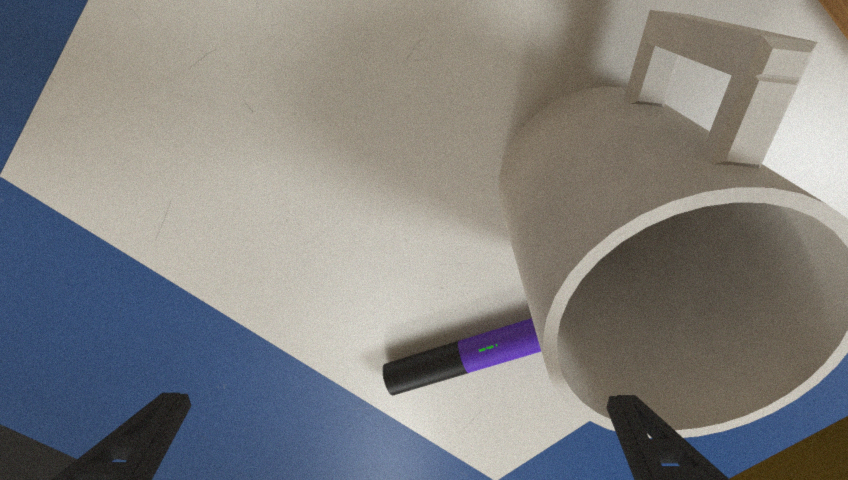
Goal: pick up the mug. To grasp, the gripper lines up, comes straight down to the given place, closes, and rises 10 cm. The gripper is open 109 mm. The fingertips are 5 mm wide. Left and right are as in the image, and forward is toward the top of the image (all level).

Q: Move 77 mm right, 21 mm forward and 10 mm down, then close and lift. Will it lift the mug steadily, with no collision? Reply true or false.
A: true

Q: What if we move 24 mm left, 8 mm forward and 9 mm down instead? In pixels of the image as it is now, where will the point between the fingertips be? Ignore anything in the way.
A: (308, 354)

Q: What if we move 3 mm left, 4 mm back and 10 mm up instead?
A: (382, 440)

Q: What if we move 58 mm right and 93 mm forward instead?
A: (723, 11)

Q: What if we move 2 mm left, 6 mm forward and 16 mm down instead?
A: (394, 342)
